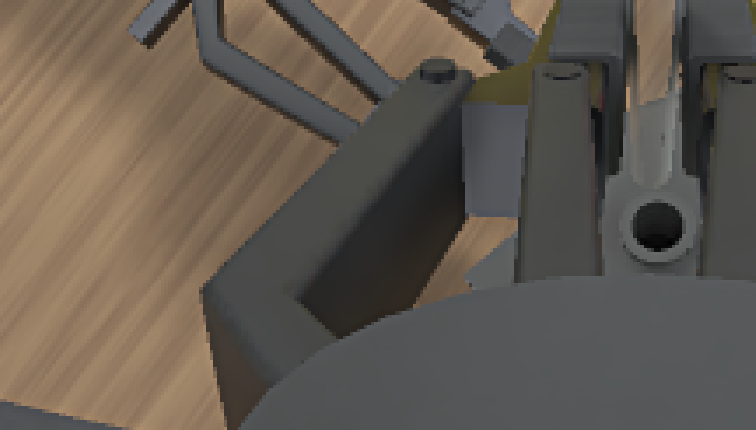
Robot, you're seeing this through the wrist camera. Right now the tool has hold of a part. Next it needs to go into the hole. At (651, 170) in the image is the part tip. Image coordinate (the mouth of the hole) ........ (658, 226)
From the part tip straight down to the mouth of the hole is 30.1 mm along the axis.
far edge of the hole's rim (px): (658, 201)
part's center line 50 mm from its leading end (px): (653, 89)
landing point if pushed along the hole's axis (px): (650, 209)
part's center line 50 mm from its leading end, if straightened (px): (652, 79)
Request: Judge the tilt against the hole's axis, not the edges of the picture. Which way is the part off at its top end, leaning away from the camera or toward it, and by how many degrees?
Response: Toward the camera, 2.2°
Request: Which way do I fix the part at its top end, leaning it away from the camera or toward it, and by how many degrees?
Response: Away from the camera, 2.2°
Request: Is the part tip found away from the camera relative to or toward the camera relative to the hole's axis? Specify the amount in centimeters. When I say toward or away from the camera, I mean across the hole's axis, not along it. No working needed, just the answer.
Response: away, 0.41 cm
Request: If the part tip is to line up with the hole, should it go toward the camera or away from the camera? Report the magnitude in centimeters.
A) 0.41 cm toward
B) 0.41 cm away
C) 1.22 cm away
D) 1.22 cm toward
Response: A
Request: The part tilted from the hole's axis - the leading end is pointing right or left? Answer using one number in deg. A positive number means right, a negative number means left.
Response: -0.2
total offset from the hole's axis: 0.45 cm
